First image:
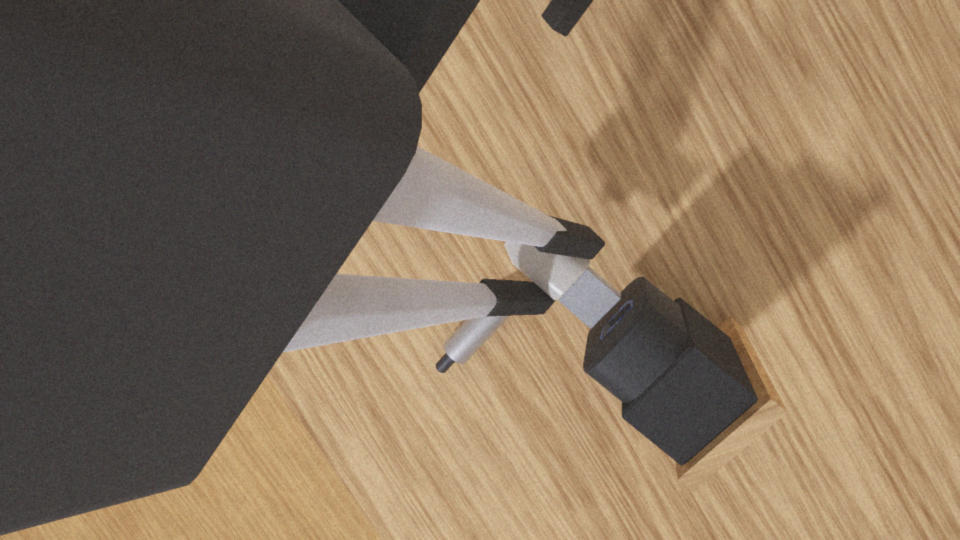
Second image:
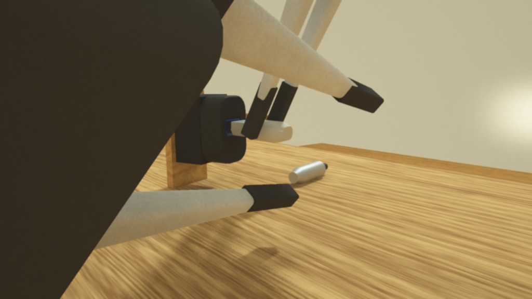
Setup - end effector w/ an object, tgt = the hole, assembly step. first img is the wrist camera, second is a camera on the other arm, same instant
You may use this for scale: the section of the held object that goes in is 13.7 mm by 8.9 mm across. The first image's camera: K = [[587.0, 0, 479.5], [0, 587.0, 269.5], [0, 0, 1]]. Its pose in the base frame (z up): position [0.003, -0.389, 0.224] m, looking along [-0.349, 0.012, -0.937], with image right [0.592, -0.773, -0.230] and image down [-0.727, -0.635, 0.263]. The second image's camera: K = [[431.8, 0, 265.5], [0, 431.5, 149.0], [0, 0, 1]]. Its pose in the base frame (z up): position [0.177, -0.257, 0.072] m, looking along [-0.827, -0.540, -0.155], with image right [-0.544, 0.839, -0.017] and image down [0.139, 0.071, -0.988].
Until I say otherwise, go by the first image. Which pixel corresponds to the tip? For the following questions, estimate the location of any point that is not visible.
(606, 309)
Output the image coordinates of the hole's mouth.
(616, 317)
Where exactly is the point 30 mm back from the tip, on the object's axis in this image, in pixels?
(535, 248)
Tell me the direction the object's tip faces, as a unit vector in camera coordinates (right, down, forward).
[0.75, 0.66, -0.05]
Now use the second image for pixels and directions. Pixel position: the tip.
(237, 127)
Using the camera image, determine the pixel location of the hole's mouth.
(232, 127)
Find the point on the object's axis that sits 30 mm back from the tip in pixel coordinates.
(276, 132)
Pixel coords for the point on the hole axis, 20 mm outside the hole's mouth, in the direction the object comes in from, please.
(257, 128)
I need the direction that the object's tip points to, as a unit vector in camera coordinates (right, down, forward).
[-0.83, -0.12, 0.54]
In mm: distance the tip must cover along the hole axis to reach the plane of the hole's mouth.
4.0 mm
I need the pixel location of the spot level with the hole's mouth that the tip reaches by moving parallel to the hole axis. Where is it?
(232, 127)
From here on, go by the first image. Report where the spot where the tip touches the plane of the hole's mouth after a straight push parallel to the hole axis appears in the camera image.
(616, 317)
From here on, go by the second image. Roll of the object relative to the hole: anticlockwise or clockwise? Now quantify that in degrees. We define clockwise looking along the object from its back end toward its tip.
0 deg
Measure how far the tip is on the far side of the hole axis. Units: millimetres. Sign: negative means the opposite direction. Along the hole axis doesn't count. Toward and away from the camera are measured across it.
0.0
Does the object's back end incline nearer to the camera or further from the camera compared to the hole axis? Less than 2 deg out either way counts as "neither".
neither
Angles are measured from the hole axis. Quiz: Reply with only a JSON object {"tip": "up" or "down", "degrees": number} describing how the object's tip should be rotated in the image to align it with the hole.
{"tip": "down", "degrees": 3}
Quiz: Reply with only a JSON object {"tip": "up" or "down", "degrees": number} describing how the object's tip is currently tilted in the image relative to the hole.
{"tip": "up", "degrees": 3}
